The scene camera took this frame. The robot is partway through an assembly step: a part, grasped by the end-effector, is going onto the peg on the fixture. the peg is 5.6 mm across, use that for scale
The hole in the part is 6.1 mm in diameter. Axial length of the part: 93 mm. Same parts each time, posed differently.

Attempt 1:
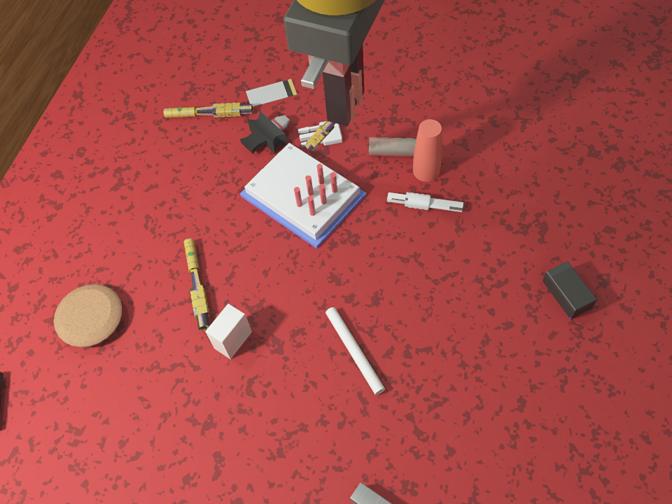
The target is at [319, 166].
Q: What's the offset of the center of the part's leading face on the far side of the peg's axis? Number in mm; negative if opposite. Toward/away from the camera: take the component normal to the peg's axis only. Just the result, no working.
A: 4.5
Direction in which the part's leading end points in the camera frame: [-0.38, 0.25, 0.89]
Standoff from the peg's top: 26.6 mm

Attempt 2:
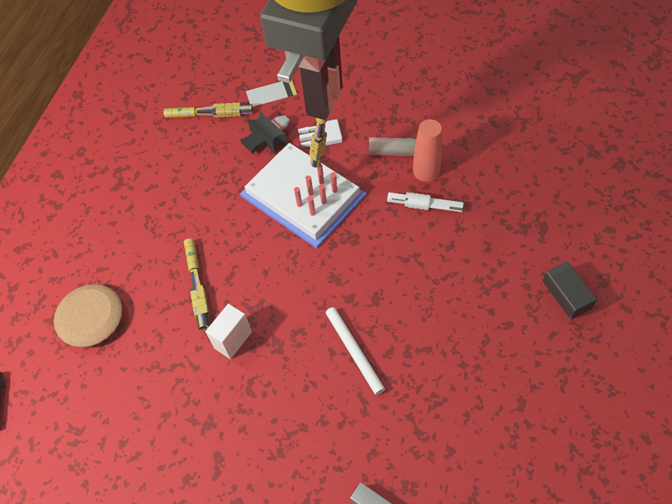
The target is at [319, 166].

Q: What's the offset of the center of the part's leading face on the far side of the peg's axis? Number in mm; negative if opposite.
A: 0.6
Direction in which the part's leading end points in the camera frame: [-0.11, 0.52, 0.84]
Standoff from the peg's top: 4.2 mm

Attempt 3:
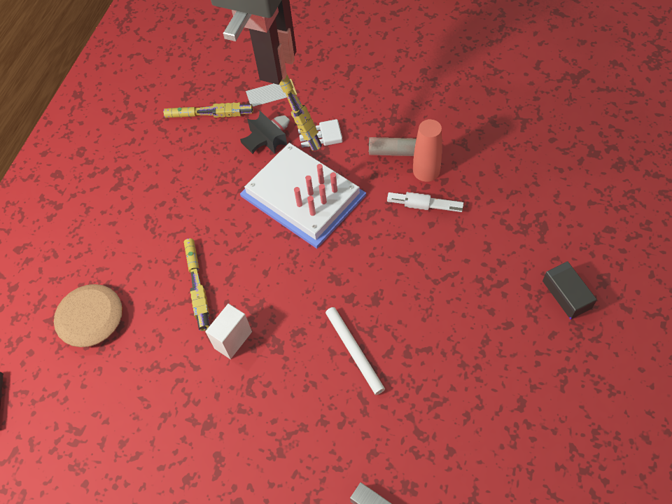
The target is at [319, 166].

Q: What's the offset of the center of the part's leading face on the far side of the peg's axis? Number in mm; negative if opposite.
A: 0.1
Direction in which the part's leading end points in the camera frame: [0.39, 0.74, 0.54]
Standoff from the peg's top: 28.3 mm

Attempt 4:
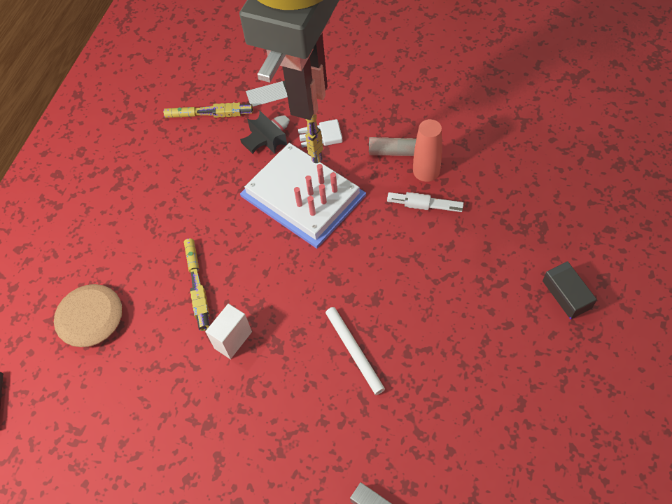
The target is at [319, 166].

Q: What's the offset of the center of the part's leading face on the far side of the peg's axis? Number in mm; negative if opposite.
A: -0.8
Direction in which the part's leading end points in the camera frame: [0.06, 0.47, 0.88]
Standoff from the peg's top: 12.5 mm

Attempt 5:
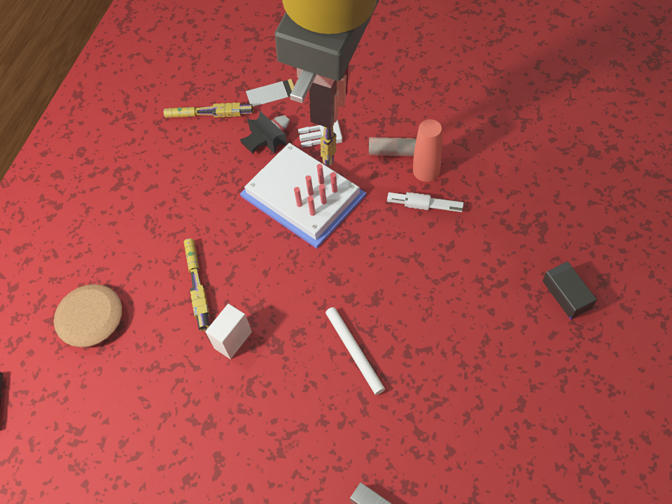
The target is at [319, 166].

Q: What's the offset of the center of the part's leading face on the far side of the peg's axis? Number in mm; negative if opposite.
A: -3.9
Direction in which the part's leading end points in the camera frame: [-0.01, 0.41, 0.91]
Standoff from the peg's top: 11.8 mm

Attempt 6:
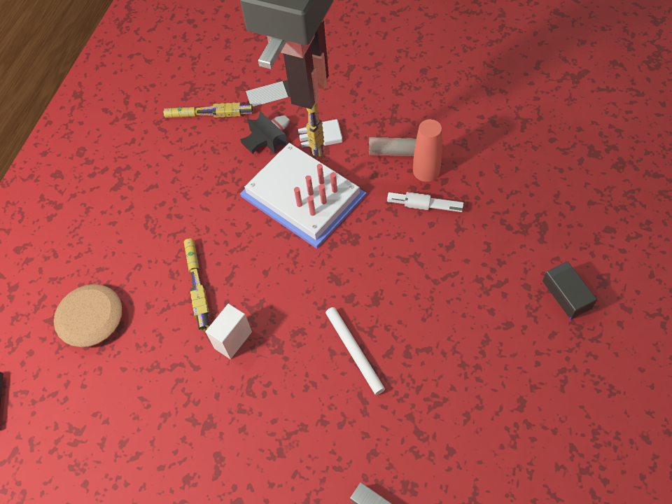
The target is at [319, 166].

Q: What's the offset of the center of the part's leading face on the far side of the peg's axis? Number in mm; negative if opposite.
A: 0.0
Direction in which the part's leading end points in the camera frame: [0.06, 0.49, 0.87]
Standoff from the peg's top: 21.5 mm

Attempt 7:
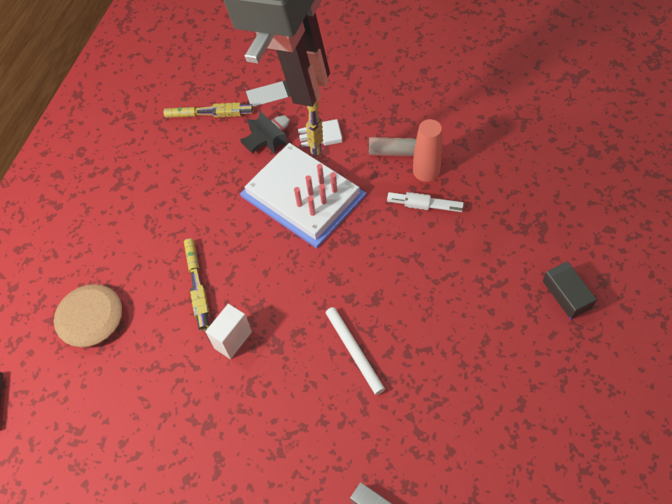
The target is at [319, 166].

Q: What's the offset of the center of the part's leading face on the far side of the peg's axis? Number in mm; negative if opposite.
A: -0.4
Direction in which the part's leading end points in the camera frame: [0.02, 0.49, 0.87]
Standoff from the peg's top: 24.2 mm

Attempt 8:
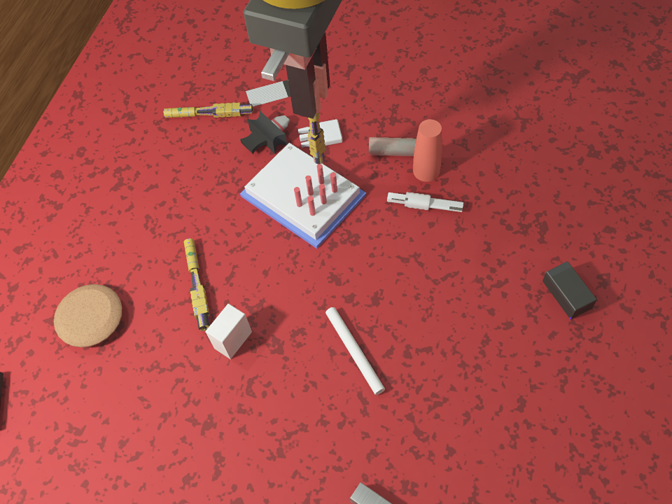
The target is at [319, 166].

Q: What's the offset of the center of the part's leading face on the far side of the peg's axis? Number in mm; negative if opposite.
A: -1.8
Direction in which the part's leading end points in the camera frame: [0.06, 0.49, 0.87]
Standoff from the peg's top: 11.9 mm
